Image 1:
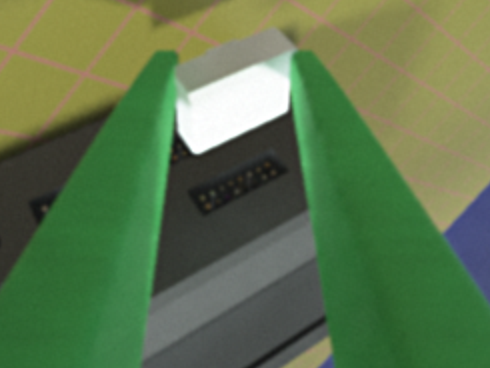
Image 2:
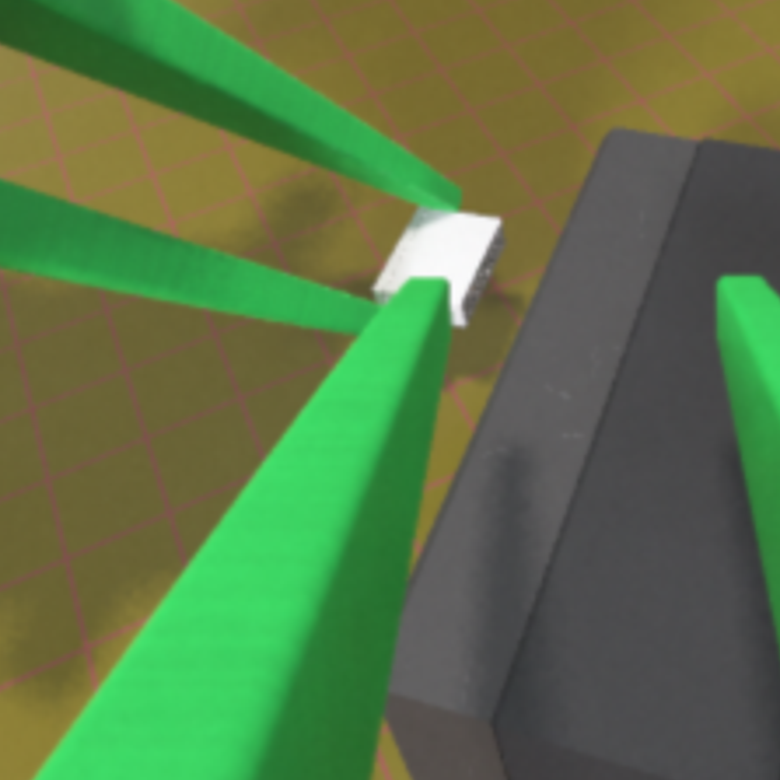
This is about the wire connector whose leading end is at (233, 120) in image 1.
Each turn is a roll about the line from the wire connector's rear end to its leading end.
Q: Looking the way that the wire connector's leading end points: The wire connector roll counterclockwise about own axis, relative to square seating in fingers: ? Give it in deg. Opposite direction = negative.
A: 32
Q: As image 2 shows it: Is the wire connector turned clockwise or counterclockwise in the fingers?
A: Clockwise
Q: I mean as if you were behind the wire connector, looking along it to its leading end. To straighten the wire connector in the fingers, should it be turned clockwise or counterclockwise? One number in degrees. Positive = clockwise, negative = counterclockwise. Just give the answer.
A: 32
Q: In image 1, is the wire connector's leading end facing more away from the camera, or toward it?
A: Away
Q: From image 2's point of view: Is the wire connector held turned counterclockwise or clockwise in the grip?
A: Clockwise
